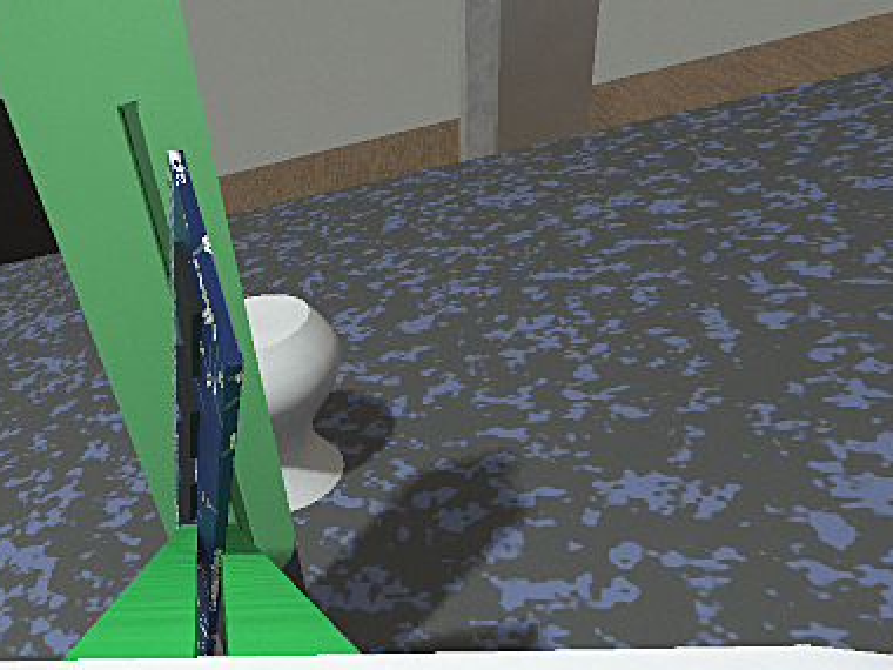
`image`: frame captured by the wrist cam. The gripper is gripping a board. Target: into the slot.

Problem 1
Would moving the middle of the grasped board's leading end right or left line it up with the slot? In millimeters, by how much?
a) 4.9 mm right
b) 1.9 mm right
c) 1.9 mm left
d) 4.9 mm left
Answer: a
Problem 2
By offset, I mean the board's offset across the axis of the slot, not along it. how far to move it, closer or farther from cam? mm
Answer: farther, 1.8 mm
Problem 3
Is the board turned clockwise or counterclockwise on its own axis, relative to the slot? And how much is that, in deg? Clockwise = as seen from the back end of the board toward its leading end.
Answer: Clockwise, 13 degrees
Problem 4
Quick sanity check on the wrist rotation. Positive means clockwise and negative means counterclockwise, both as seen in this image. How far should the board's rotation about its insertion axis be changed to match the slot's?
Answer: -13°
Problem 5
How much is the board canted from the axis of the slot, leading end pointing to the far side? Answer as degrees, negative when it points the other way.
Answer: -20
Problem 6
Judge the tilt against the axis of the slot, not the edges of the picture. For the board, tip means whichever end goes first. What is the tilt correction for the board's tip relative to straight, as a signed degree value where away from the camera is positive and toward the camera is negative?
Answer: +20°
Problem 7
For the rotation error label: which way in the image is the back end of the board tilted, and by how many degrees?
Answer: Right, 6°
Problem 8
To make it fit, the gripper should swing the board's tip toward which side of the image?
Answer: Right
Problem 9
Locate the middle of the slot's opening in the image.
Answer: (203, 380)
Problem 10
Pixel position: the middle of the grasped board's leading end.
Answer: (178, 418)
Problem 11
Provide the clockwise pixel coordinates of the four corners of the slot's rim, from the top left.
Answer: (123, 120), (138, 115), (256, 548), (245, 550)
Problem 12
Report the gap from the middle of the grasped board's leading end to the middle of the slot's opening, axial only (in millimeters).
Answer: 16.2 mm
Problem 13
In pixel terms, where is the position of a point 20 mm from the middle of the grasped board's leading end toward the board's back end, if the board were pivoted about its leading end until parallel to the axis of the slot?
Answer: (182, 489)
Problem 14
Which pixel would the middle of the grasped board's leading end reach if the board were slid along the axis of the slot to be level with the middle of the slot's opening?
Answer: (175, 373)
